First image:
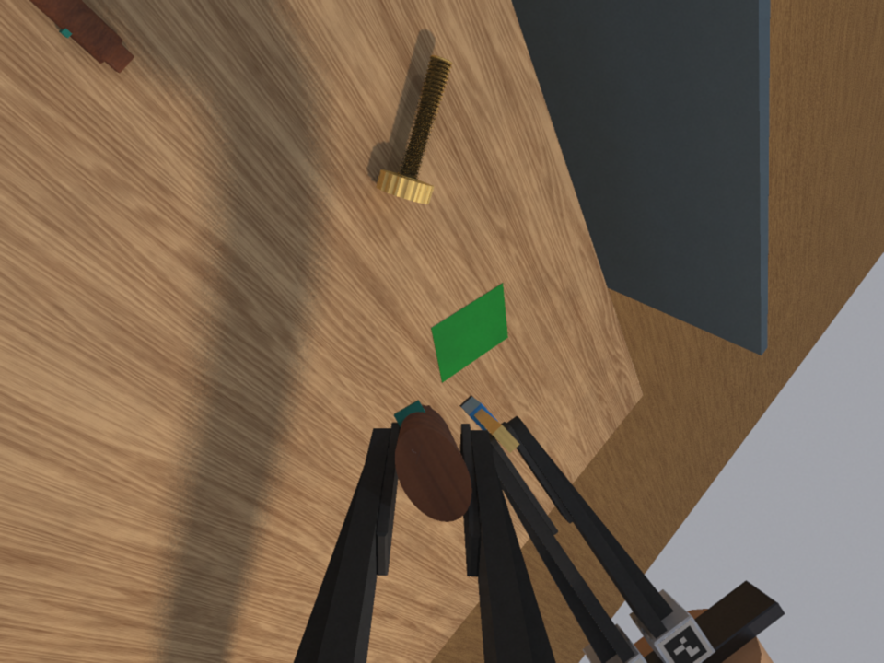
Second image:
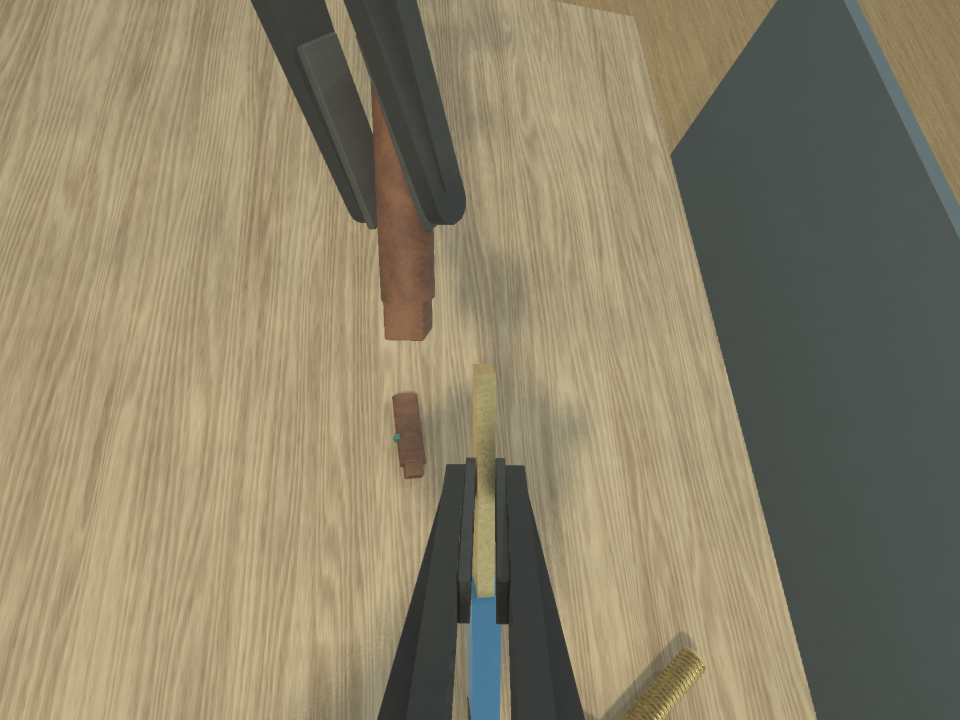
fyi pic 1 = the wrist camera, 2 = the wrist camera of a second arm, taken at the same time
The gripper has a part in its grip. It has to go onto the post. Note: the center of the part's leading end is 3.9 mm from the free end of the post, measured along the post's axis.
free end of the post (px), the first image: (506, 439)
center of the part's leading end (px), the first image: (427, 431)
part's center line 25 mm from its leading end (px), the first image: (428, 443)
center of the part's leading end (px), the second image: (409, 333)
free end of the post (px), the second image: (484, 368)
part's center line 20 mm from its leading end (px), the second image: (406, 253)
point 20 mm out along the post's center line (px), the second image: (484, 281)
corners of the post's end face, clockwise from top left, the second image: (472, 364), (490, 363), (496, 374), (477, 374)
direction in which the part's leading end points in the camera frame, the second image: [0.00, 0.96, 0.29]
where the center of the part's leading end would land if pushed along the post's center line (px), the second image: (410, 349)
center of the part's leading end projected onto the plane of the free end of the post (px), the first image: (426, 430)
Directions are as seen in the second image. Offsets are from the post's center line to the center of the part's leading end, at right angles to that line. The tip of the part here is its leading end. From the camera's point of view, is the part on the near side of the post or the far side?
The far side.
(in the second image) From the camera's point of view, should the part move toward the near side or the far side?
Toward the near side.
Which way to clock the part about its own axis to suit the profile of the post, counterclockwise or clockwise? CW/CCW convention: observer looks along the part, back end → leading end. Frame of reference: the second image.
counterclockwise
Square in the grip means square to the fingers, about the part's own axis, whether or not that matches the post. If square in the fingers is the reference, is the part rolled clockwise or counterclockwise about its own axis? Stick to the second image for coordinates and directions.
counterclockwise
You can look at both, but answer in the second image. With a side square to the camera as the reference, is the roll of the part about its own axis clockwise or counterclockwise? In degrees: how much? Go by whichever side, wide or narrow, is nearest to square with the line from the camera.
12° clockwise
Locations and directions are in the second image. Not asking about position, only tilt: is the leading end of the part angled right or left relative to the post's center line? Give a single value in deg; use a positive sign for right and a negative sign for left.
0
